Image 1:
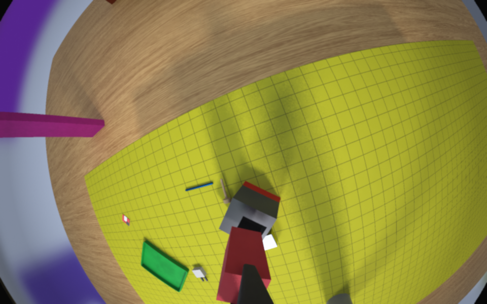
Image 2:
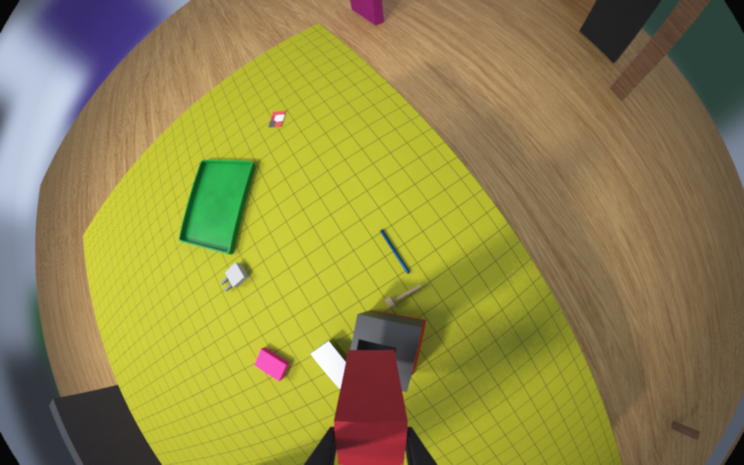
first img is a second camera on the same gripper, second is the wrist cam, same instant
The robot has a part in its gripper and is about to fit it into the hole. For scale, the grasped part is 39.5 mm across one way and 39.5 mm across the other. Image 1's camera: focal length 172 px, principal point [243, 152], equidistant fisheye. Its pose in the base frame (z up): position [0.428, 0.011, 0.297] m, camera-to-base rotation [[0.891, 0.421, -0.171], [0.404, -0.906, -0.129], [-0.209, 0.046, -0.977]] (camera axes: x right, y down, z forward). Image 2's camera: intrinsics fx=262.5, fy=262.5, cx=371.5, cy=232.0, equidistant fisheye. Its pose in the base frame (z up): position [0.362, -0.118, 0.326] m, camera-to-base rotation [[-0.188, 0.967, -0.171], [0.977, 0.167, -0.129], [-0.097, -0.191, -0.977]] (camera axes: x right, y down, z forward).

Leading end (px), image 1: [242, 241]
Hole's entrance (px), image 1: [249, 230]
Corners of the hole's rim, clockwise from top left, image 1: [243, 215], [267, 227], [256, 244], [233, 233]
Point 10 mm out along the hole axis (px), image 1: [248, 234]
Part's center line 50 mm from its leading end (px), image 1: [242, 263]
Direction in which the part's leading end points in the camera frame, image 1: [0.00, 0.00, 1.00]
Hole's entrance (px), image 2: [373, 361]
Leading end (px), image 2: [371, 369]
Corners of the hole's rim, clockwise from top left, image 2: [358, 338], [396, 347], [388, 383], [351, 373]
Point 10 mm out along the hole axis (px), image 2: [371, 364]
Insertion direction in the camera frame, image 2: [0.22, 0.21, 0.95]
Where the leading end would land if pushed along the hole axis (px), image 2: [379, 359]
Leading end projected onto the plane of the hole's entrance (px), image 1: [249, 227]
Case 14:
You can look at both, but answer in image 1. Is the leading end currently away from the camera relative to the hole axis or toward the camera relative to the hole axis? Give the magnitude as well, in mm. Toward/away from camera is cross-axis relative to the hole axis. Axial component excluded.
Toward, 5.8 mm
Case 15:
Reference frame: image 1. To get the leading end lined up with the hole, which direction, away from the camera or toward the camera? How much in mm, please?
Away, 5.8 mm
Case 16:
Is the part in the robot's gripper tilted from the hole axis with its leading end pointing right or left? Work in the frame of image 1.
Left
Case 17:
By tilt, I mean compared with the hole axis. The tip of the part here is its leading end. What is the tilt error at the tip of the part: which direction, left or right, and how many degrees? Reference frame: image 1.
Left, 11°
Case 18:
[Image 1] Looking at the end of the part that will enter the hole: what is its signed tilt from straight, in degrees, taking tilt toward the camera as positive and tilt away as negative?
-14°
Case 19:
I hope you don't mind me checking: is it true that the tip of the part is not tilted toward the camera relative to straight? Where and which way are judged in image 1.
Yes
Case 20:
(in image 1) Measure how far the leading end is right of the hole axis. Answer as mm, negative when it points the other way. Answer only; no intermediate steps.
-3.0
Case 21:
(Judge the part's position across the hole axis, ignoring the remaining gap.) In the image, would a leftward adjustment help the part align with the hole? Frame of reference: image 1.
No
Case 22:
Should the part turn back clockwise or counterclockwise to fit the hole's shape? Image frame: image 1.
clockwise
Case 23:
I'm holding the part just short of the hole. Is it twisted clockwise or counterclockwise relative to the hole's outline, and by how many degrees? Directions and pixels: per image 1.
Counterclockwise, 10 degrees.
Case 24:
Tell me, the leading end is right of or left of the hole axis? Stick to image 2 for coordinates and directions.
Right
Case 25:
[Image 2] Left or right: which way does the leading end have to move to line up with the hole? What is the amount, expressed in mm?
Left, 6.0 mm
